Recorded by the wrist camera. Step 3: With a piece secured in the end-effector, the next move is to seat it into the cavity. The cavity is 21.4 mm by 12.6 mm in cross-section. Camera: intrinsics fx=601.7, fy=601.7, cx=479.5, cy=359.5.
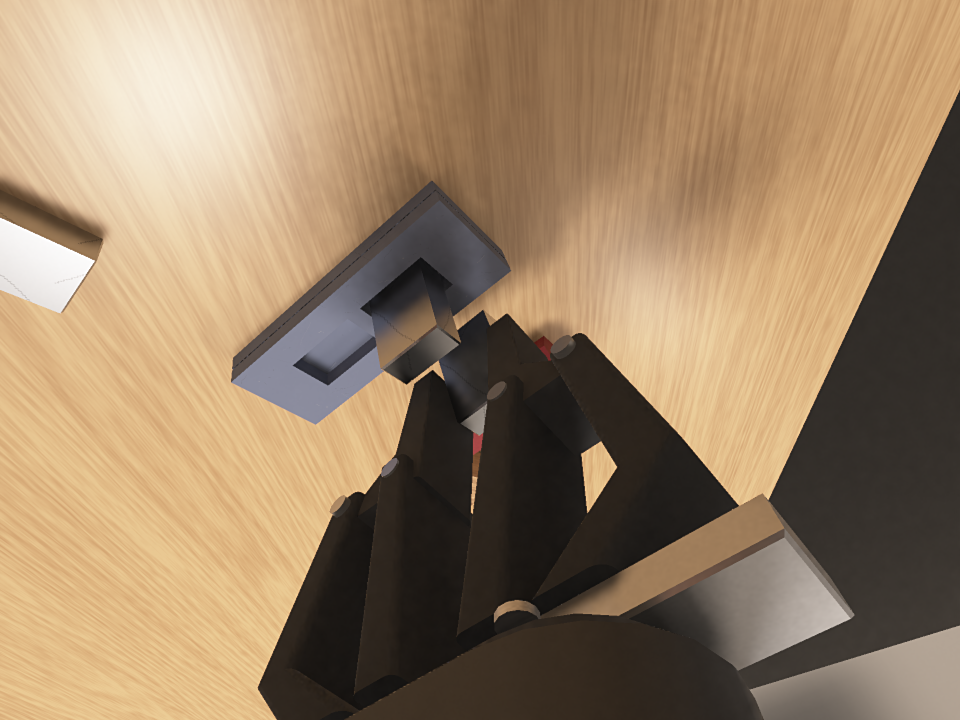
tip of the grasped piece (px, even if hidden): (468, 335)
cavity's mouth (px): (337, 353)
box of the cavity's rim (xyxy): [292, 319, 381, 385]
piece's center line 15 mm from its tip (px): (481, 373)
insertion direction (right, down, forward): [-0.23, -0.68, 0.69]
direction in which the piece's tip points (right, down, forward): [-0.26, -0.68, 0.69]
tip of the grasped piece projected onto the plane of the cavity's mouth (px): (466, 329)
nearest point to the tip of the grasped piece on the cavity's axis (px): (337, 360)

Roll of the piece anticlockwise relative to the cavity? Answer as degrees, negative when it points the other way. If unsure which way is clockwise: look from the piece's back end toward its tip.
0.0

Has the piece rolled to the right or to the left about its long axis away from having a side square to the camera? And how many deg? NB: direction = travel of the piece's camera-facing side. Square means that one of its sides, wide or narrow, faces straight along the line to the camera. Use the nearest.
24.1° left
